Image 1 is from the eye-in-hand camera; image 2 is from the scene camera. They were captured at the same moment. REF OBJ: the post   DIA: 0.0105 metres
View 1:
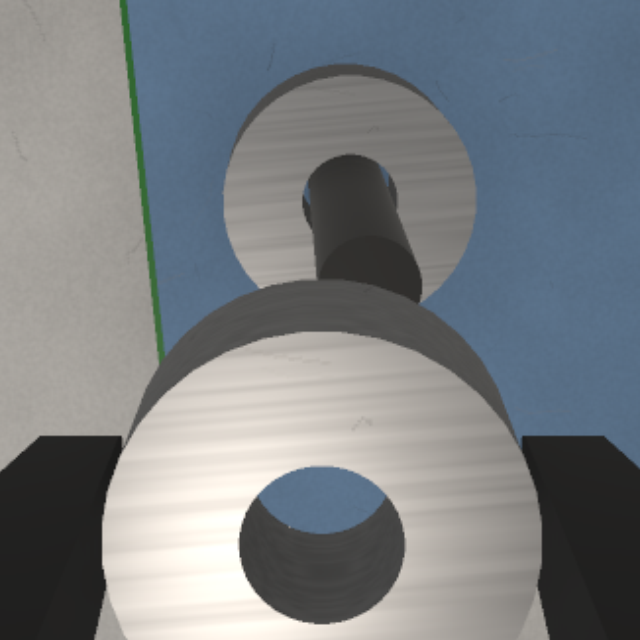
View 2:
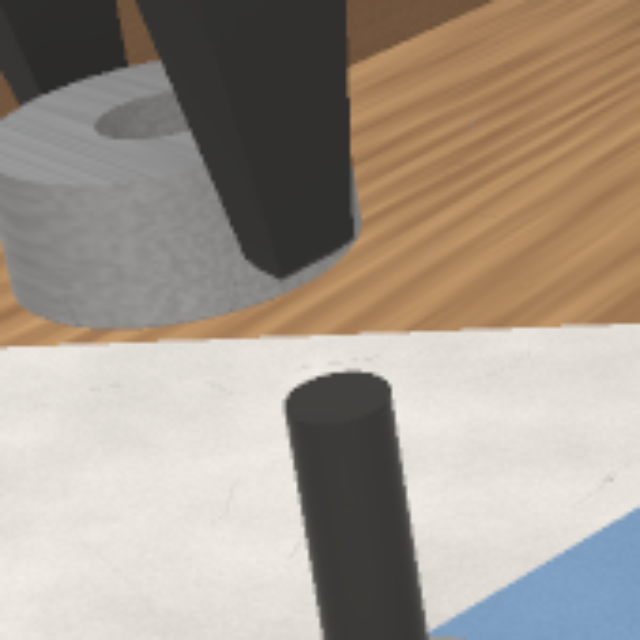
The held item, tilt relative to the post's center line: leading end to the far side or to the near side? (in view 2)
near side
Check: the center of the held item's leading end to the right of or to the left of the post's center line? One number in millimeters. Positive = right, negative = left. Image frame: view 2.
-12
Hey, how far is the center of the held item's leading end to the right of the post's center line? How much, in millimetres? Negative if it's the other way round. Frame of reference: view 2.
-12
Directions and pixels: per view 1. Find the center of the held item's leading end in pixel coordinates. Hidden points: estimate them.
(321, 464)
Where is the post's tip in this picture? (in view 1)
(370, 286)
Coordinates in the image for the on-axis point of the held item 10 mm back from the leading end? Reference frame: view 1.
(321, 520)
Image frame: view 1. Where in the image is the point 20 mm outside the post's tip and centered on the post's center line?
(386, 356)
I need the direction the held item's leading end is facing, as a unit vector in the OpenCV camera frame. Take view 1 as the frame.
[0.00, -0.11, 0.99]
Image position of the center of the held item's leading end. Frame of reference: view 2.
(188, 252)
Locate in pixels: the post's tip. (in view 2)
(337, 397)
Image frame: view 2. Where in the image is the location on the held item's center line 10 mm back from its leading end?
(169, 153)
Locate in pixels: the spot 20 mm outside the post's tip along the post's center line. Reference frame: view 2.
(307, 208)
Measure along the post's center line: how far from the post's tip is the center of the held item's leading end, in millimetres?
18 mm
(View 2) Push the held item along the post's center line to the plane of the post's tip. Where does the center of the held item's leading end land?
(217, 419)
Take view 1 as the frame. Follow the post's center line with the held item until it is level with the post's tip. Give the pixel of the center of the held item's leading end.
(316, 387)
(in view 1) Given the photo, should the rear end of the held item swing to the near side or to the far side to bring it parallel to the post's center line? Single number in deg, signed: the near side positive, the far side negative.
0
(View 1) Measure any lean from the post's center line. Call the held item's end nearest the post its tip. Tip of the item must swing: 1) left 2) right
1
